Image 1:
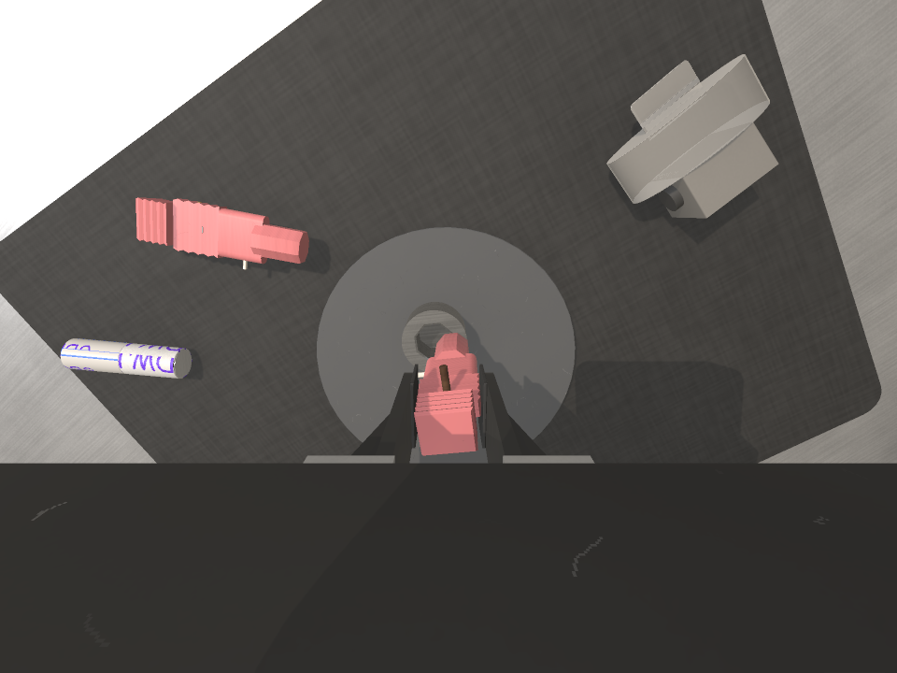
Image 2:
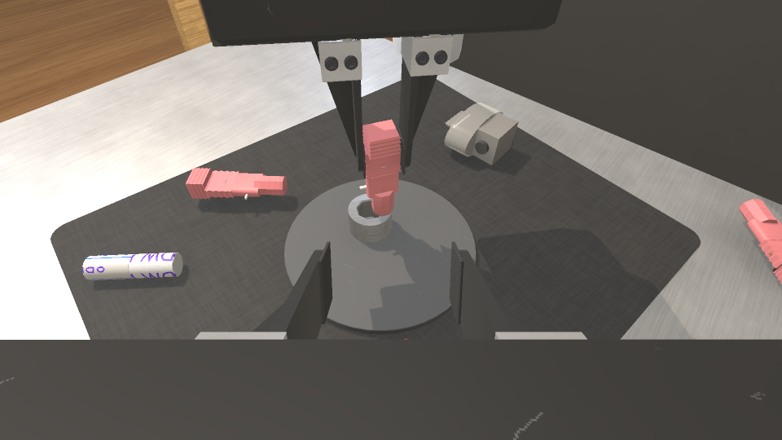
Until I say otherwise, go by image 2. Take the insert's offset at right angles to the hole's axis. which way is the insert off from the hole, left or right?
right
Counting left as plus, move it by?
8.0 mm
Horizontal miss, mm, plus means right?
8.0 mm
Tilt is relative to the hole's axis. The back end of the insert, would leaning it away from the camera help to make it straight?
Yes
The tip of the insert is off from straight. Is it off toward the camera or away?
away
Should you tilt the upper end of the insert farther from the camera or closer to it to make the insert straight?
farther
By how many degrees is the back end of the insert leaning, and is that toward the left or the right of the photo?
2°, toward the left.
